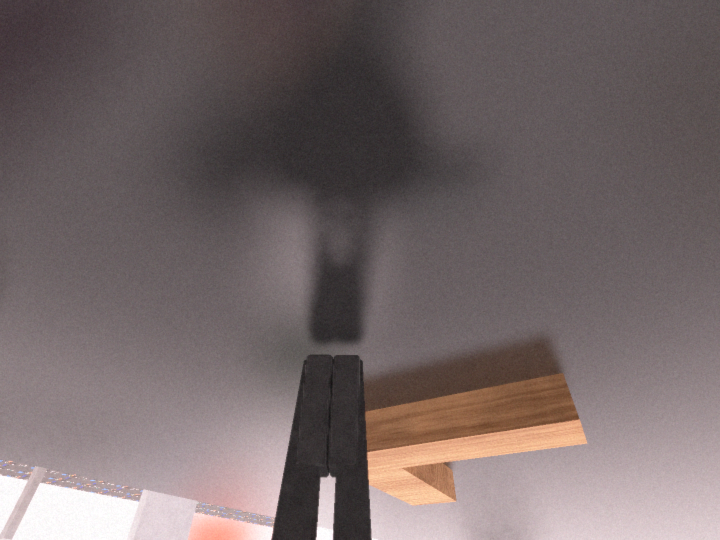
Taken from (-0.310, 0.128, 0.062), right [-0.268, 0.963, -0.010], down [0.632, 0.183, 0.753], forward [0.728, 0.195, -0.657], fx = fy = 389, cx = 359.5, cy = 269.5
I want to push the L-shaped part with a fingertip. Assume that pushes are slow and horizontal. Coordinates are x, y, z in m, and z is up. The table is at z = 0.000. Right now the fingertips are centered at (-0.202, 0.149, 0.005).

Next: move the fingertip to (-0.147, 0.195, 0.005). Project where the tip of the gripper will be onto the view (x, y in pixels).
(409, 436)

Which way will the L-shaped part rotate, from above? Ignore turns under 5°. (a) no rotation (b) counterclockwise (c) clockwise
a

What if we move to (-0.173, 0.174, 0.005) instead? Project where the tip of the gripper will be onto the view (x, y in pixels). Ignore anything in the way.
(381, 410)

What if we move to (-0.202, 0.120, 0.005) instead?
(238, 351)
